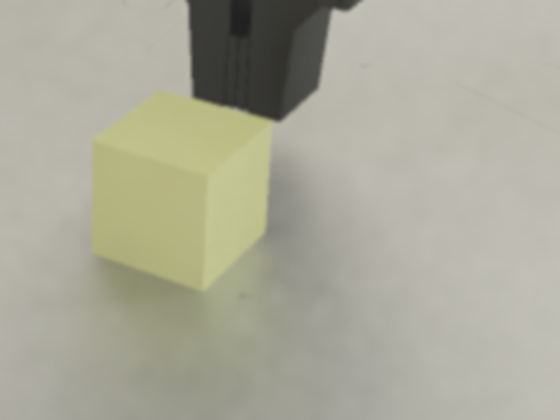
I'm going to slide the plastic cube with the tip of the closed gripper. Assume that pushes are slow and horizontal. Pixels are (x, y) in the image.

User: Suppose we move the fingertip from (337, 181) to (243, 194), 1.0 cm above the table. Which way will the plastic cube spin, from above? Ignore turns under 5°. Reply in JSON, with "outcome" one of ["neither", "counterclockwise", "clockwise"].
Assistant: {"outcome": "neither"}
